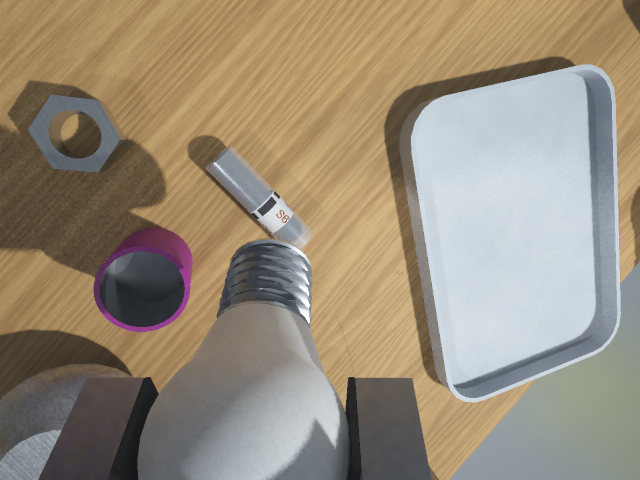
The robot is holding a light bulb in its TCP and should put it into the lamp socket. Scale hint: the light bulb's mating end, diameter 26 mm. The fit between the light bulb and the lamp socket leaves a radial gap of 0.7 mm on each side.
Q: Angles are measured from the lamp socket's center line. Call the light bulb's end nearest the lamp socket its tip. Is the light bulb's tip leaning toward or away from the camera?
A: It's leaning toward the camera.

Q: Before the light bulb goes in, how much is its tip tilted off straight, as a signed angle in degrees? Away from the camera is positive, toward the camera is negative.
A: -30°

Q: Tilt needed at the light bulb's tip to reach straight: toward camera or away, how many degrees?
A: Away, 30°

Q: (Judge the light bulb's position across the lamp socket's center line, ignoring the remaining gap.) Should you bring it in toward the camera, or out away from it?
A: Out away from it

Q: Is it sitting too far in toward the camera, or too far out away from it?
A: Too far in toward the camera

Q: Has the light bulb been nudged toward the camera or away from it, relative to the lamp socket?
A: Toward it

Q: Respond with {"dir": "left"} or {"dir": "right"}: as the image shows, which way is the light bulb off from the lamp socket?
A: {"dir": "right"}

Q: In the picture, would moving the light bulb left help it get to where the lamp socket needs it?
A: Yes

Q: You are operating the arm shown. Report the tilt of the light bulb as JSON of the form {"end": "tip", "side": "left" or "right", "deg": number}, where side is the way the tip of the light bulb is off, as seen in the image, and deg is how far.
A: {"end": "tip", "side": "right", "deg": 12}

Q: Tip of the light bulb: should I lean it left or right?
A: Left.
